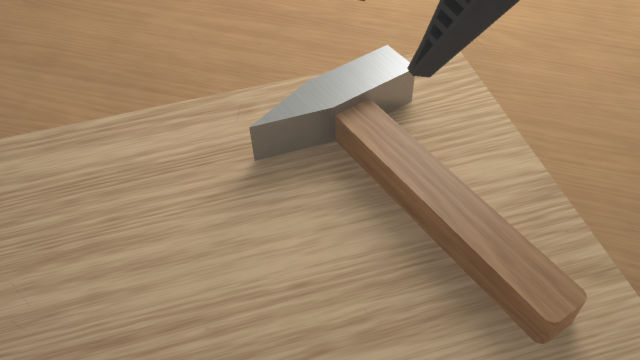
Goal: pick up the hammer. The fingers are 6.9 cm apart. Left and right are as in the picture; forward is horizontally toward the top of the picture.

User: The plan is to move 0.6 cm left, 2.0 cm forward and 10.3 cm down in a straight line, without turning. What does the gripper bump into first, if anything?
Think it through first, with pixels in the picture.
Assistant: Path of the gripper's tip: (384, 32) to (365, 140)
Height above the table: 9.5 cm to -0.9 cm
After 6.4 cm, a finger hits the hammer at (352, 68).
Answer: The hammer
